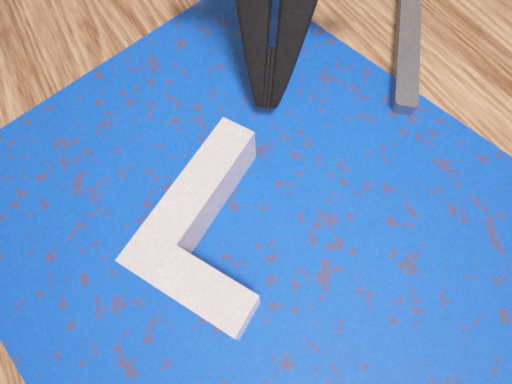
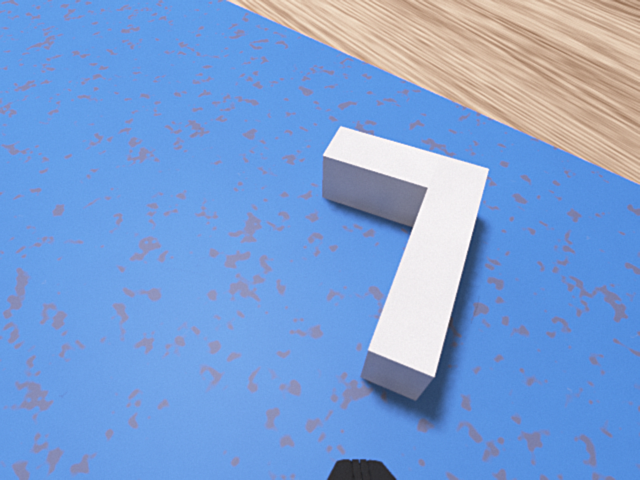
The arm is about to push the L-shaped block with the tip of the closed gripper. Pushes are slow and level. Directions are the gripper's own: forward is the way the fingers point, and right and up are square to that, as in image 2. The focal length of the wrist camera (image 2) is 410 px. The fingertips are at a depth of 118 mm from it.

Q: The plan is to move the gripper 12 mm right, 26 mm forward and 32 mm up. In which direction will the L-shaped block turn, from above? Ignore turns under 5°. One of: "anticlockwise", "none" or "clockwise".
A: none

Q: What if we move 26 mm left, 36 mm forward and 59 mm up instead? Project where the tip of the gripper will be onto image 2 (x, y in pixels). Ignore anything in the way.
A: (284, 246)

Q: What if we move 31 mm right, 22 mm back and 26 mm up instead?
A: (505, 416)
